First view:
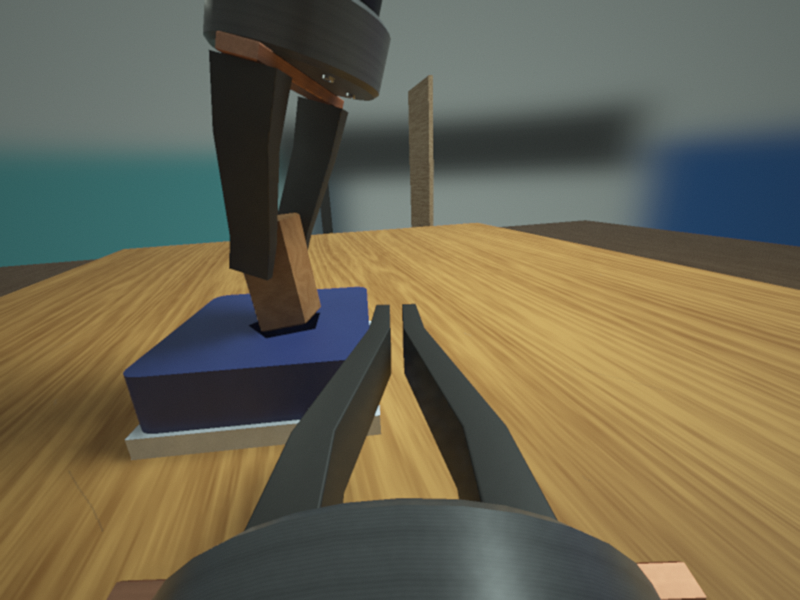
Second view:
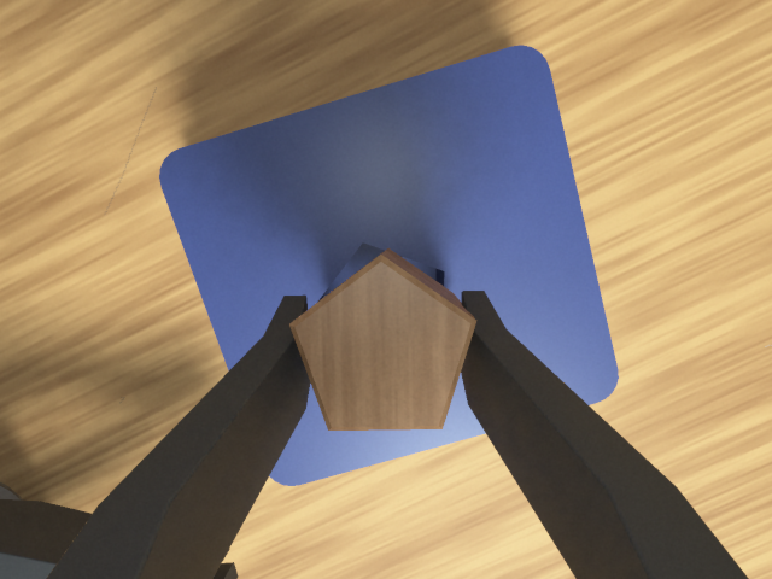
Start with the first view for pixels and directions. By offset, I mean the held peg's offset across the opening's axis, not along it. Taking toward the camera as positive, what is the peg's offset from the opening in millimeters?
-1.6 mm
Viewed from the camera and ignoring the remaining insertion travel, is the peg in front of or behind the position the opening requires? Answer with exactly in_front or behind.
behind
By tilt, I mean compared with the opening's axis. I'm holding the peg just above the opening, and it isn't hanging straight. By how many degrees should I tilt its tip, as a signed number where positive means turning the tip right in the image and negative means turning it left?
-6.2°
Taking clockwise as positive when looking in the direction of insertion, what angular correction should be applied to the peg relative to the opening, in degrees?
-15.0°
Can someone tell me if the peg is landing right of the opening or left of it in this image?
It's landing right of it.
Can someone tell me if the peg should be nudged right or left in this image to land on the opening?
It should be nudged left.
